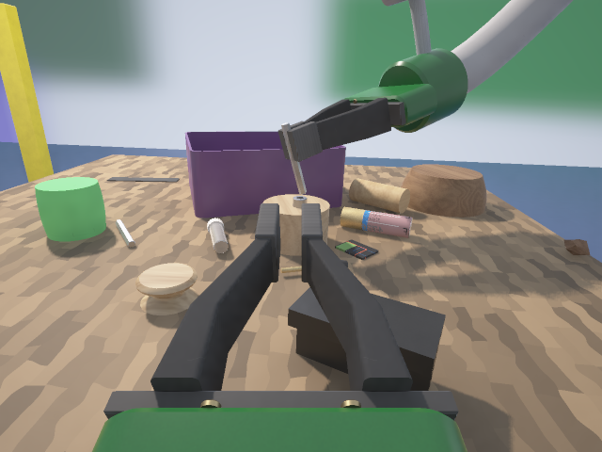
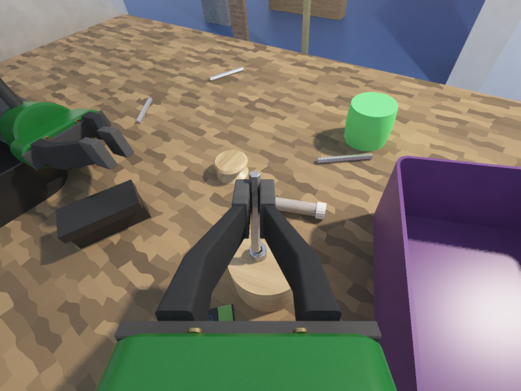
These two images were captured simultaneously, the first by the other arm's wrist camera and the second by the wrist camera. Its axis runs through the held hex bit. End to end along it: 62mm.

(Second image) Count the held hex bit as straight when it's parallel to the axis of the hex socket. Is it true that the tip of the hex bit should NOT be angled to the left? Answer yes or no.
yes

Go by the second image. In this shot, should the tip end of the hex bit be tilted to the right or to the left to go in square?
It should be tilted to the right.

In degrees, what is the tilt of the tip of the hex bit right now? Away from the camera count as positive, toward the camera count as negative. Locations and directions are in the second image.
-15°

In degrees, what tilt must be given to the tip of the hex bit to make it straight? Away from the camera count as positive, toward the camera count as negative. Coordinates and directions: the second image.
+15°

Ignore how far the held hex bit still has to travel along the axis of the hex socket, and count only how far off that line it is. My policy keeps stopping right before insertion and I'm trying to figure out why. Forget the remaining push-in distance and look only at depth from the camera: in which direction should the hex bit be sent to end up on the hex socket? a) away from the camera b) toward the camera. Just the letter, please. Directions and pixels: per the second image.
a

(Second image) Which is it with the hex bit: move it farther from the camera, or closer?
Move it farther from the camera, 2 mm.

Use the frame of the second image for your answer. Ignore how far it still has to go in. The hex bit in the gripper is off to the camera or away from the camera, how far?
To the camera, 2 mm.

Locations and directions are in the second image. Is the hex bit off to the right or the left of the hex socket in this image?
The left

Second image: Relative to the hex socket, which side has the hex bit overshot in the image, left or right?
Left

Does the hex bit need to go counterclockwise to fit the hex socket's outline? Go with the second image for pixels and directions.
No
